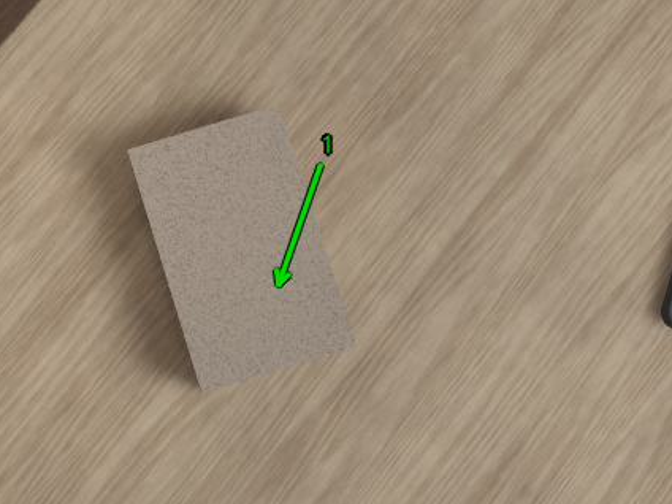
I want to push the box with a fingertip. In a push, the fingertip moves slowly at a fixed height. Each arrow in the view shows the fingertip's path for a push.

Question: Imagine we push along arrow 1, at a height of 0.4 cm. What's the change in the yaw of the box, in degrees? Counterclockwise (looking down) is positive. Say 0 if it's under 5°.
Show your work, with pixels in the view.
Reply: The push goes from (320, 165) to (278, 284).
In the view, it goes mostly down.
The center of mass is at (238, 249).
The push's line passes right of the center of mass.
Pushing down, right of the center of mass, turns it clockwise.
Answer: -16
